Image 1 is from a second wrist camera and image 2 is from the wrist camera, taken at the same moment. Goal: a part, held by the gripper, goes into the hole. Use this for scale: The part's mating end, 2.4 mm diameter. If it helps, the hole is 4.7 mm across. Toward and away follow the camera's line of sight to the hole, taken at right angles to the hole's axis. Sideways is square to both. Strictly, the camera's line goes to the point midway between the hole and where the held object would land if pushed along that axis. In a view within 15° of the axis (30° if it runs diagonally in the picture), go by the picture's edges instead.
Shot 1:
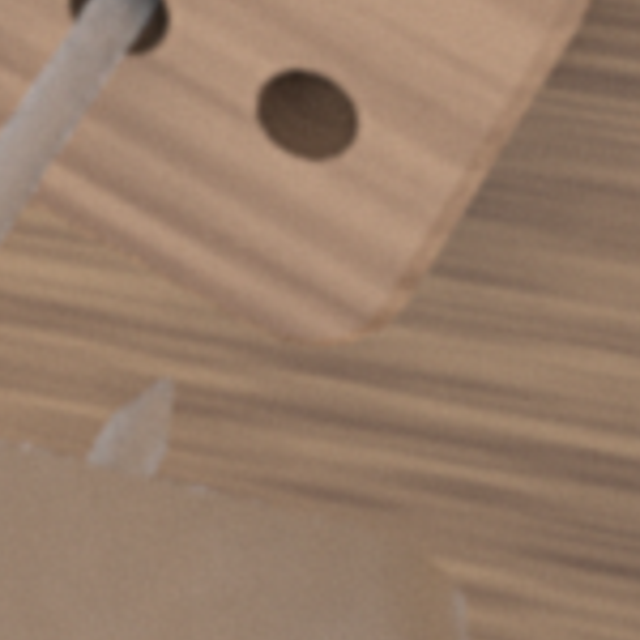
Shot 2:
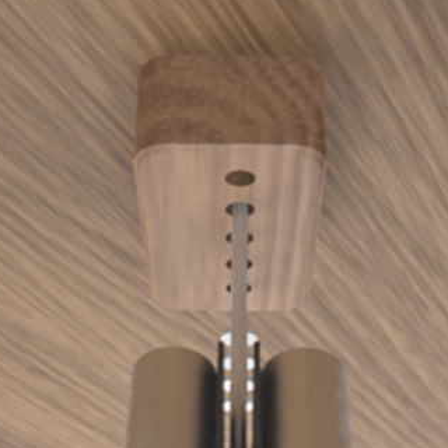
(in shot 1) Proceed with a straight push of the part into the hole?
Yes. It's lined up and straight, so push it straight in.
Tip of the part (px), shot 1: [169, 379]
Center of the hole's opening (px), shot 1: [307, 115]
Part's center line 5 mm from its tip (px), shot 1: [125, 456]
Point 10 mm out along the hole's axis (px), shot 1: [231, 246]
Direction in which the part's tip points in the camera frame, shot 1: [0.36, -0.59, 0.72]
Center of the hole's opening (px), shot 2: [240, 178]
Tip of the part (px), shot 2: [239, 289]
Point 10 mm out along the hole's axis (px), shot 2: [239, 237]
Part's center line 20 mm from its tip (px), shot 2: [238, 420]
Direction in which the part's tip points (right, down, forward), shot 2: [0.01, -0.91, 0.42]
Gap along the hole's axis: 1.9 cm
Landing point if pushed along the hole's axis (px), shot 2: [240, 176]
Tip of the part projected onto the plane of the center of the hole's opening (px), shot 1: [317, 121]

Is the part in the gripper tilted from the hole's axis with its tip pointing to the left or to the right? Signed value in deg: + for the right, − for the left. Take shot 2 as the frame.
0
